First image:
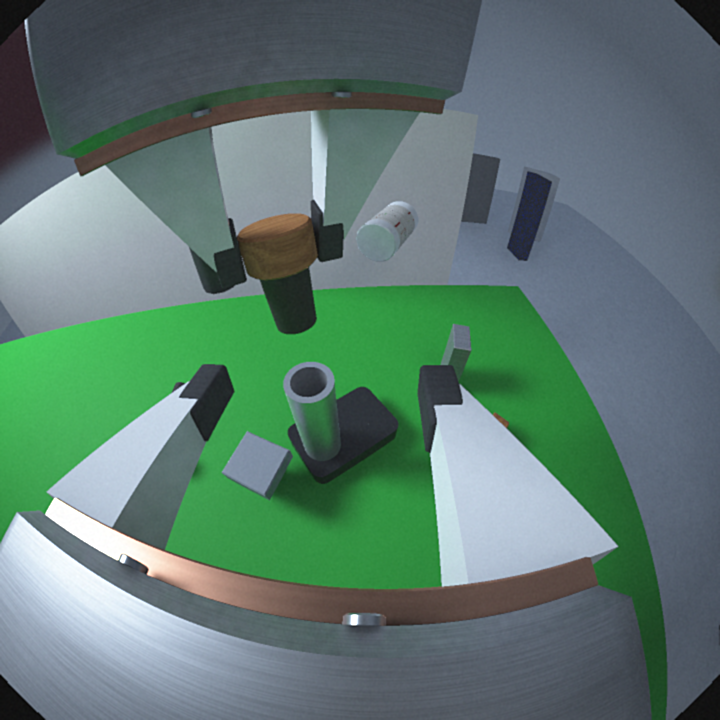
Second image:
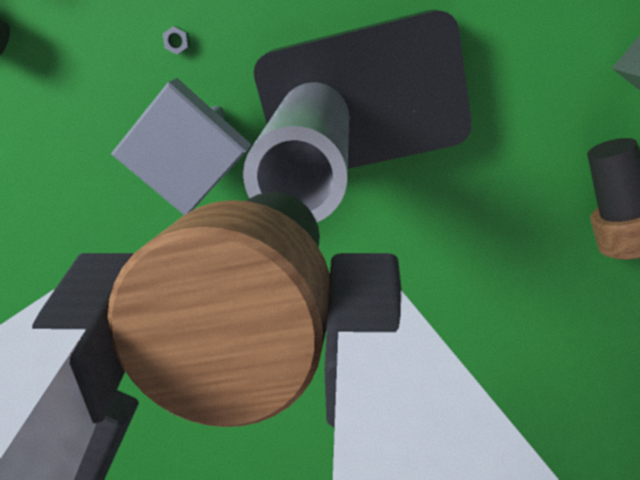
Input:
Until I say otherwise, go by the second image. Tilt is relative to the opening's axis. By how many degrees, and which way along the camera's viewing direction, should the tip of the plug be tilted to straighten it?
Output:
5° toward the camera

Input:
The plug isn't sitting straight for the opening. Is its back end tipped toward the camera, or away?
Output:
Toward

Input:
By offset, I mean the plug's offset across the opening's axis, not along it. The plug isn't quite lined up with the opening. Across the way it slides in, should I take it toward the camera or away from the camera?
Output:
away

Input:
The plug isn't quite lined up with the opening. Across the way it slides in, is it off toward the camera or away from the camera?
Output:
toward

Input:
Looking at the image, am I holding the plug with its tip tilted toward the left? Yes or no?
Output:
No

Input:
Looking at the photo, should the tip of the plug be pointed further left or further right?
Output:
It should be pointed further left.

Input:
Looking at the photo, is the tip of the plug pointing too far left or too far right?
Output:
It's pointing too far right.
